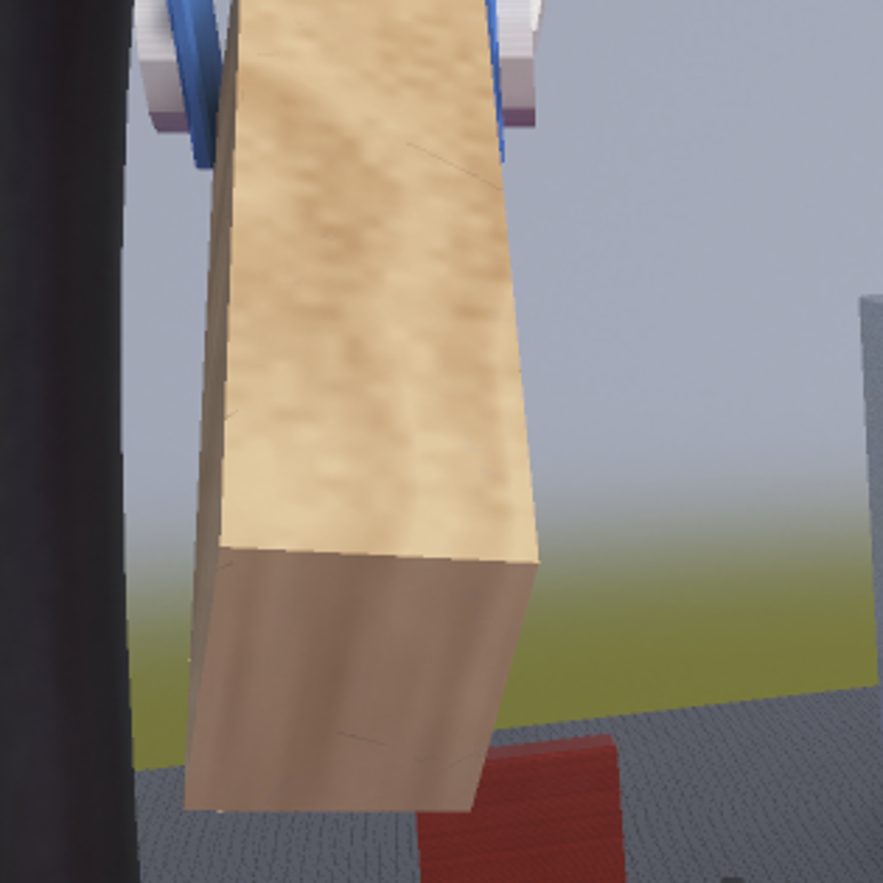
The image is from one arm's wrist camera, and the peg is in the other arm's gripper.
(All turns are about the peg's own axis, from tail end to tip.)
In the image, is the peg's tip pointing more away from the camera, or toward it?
toward

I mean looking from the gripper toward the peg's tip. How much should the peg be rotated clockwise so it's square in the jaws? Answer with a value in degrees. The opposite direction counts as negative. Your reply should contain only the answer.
12

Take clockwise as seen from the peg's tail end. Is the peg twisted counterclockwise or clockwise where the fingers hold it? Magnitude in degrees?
12° counterclockwise

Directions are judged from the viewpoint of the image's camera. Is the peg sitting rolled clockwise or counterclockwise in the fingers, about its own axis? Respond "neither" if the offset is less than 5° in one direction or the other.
clockwise

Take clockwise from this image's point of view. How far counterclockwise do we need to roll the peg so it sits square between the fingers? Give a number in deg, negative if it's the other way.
12
